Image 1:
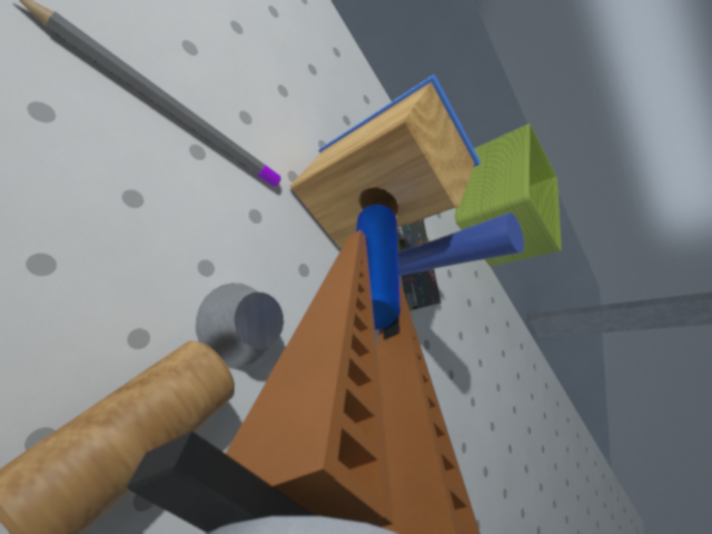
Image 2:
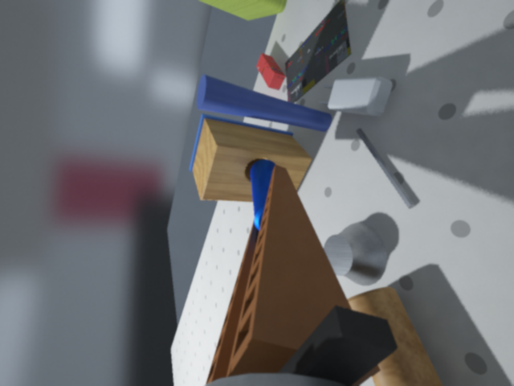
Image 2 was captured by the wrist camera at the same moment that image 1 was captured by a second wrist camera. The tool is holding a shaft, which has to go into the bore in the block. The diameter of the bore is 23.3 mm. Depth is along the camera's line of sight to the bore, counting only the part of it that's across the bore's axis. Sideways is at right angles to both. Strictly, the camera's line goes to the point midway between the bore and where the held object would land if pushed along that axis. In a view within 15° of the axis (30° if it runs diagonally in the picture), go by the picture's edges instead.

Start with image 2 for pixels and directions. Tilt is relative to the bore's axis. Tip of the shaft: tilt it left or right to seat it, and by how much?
Left by 8.3°
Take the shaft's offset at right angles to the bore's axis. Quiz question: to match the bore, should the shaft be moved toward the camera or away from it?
Away from it
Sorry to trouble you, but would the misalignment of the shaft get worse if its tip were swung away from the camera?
Yes
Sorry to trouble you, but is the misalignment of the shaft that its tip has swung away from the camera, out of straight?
Yes
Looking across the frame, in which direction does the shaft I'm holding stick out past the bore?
To the right.
